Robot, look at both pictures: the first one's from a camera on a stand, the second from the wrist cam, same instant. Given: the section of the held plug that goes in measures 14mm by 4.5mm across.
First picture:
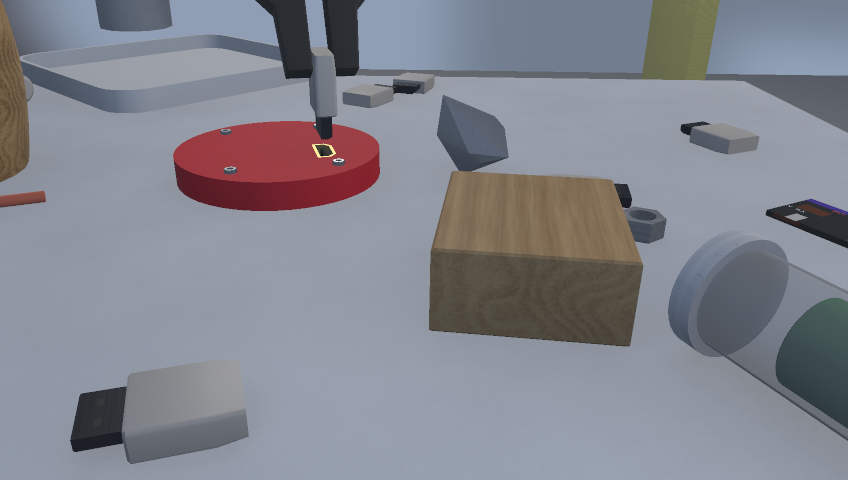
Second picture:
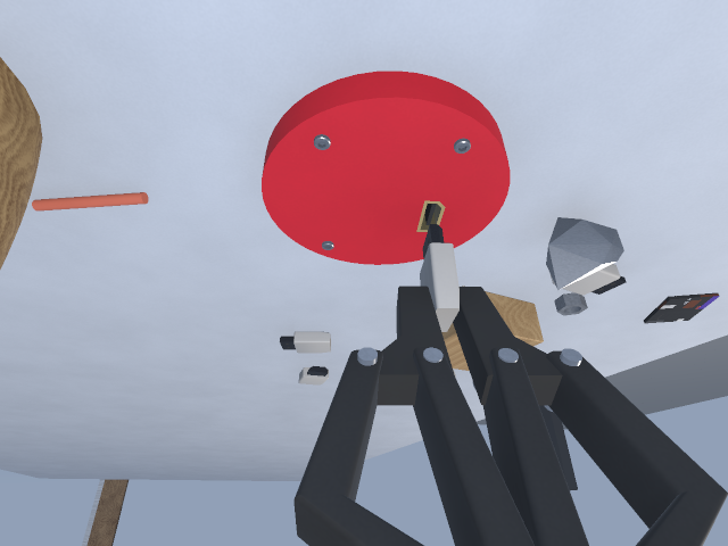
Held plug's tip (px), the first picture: [324, 134]
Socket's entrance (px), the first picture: [324, 150]
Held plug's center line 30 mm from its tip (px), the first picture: [320, 53]
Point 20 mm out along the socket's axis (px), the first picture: [321, 98]
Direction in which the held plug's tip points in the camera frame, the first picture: [-0.01, 0.91, 0.42]
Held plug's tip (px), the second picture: [432, 236]
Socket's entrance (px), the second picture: [431, 217]
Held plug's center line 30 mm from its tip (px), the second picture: [441, 318]
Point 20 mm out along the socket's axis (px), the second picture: [436, 267]
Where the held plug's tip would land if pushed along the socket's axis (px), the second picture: [430, 220]
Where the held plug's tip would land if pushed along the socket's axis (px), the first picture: [325, 151]

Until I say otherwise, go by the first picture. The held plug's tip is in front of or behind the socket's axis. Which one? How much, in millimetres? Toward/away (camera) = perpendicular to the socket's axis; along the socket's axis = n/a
In front, 2 mm

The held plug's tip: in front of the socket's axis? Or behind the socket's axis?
In front

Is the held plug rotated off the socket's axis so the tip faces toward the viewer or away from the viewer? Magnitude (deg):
0°

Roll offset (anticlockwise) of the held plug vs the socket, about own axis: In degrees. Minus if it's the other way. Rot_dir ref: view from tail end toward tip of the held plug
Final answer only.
0

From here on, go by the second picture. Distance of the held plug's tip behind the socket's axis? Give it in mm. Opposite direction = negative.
2

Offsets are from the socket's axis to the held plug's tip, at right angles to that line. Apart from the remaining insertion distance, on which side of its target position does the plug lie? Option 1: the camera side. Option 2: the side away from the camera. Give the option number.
2
